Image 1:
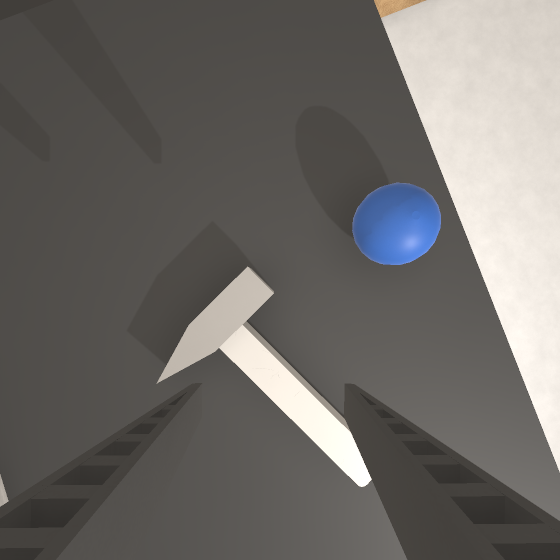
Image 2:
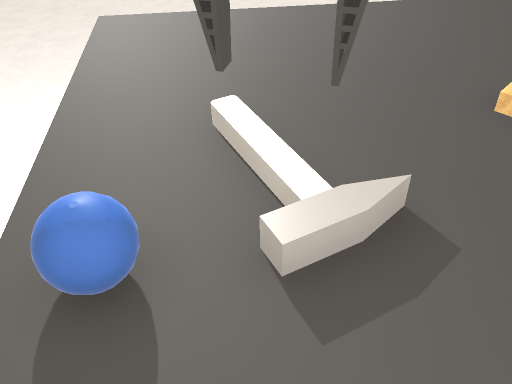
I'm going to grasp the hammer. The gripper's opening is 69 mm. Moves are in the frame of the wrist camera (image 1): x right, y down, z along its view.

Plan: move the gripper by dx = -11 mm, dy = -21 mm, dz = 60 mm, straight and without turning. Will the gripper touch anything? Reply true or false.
false
